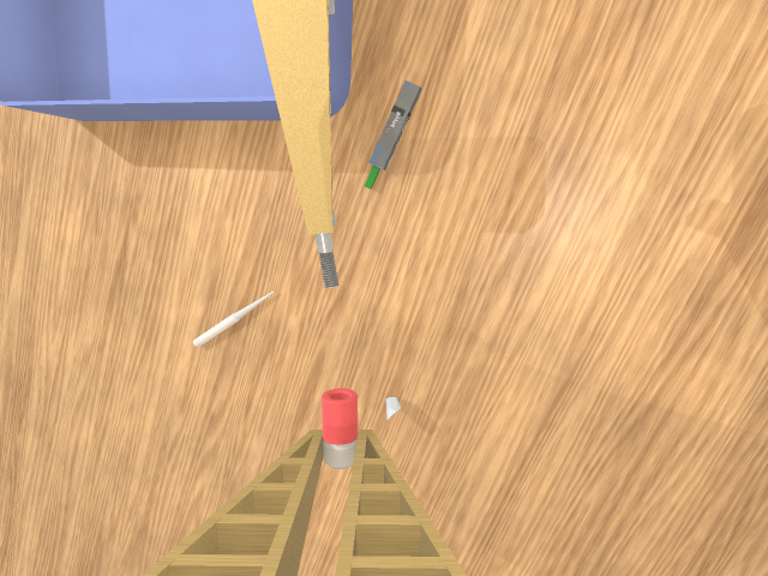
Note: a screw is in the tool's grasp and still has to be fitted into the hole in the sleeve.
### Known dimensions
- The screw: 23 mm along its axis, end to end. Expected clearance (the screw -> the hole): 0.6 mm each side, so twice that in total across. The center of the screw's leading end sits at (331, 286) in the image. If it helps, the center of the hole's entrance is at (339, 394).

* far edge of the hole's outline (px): (339, 391)
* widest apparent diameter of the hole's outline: 19 px
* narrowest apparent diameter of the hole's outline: 8 px
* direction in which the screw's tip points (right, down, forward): [0.15, 0.97, 0.19]
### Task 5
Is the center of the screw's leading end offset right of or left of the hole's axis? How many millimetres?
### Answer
left, 1 mm
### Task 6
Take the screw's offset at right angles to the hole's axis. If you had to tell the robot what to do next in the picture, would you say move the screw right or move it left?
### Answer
I'd say move it right.
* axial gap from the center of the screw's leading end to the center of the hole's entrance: 35 mm
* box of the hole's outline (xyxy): [329, 391, 349, 398]
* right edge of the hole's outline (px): (349, 394)
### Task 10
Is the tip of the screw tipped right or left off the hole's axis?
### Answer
right
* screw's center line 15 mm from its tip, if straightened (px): (330, 239)
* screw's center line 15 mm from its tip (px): (323, 239)
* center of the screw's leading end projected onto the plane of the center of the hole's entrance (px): (334, 392)
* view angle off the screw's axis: 80.2 deg
